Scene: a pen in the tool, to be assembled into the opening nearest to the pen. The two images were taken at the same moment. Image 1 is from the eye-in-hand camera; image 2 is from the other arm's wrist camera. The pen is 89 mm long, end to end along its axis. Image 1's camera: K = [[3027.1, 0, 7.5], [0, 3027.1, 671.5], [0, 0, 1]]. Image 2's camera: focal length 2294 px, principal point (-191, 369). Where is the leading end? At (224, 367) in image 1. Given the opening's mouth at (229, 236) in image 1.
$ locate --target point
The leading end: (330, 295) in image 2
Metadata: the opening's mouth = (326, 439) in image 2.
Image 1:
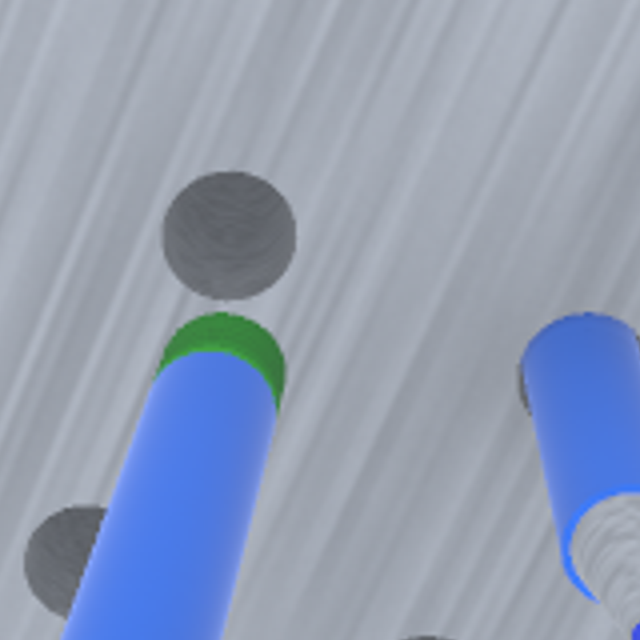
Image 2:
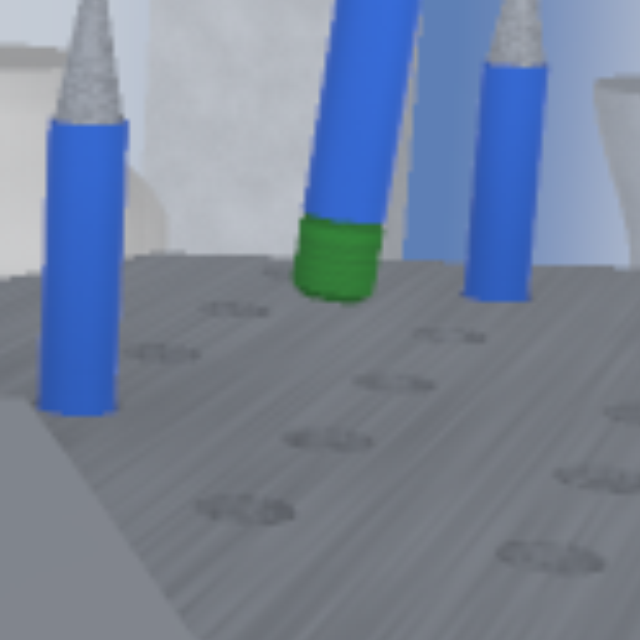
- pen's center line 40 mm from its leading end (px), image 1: (153, 603)
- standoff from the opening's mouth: 14.6 mm
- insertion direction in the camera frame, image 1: [0.08, -0.43, 0.90]
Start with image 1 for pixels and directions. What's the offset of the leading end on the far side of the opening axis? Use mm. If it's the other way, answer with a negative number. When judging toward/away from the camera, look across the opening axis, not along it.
4.9
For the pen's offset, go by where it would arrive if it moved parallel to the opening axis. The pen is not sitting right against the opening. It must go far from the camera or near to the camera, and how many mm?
Near to the camera, by 4.9 mm.
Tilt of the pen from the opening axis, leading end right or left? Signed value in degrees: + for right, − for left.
5
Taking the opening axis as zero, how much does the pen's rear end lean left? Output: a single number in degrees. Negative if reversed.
5
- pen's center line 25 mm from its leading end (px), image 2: (368, 63)
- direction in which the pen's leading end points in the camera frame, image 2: [-0.10, 0.96, 0.25]
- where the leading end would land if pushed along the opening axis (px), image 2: (321, 427)
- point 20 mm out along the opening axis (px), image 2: (339, 255)
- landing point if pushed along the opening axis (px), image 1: (227, 300)
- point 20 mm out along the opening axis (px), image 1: (224, 326)
